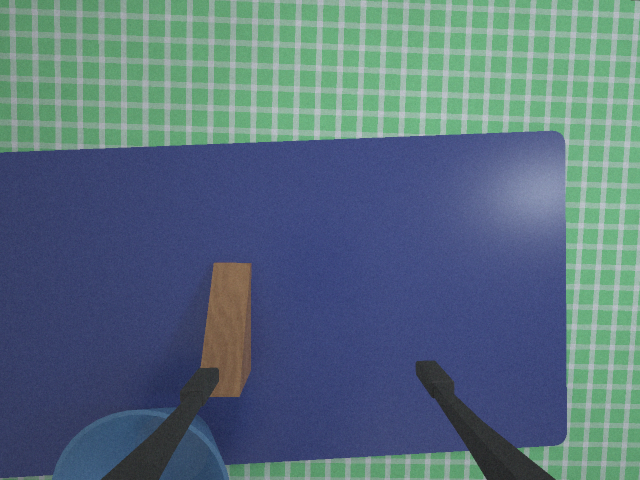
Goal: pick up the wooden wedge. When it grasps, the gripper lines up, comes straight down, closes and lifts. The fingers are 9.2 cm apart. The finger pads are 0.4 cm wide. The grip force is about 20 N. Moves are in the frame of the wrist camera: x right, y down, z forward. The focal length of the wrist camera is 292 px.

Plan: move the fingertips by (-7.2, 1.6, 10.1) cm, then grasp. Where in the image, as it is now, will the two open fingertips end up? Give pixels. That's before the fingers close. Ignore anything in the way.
(173, 336) and (287, 333)

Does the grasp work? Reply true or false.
true
